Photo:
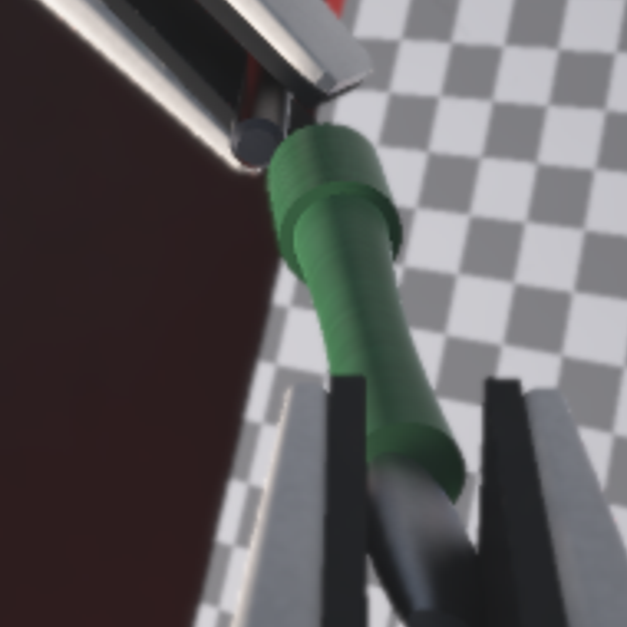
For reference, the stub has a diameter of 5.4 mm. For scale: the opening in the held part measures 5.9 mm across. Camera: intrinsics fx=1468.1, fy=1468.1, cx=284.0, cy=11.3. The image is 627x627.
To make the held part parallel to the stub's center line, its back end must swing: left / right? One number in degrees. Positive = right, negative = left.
-7

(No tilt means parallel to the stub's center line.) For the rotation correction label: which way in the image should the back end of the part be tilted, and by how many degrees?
Left, 7°

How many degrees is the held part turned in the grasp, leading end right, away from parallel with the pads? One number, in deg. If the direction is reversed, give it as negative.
-7
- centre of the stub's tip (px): [257, 147]
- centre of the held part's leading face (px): [324, 174]
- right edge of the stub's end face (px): [276, 149]
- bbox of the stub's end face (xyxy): [237, 129, 276, 165]
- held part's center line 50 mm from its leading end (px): [414, 521]
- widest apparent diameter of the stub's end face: 39 px
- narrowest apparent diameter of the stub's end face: 36 px
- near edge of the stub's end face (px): [258, 129]
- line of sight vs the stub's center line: 24°
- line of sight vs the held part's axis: 26°
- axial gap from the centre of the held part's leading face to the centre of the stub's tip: 3.4 mm
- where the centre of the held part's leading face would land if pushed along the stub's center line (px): [325, 159]
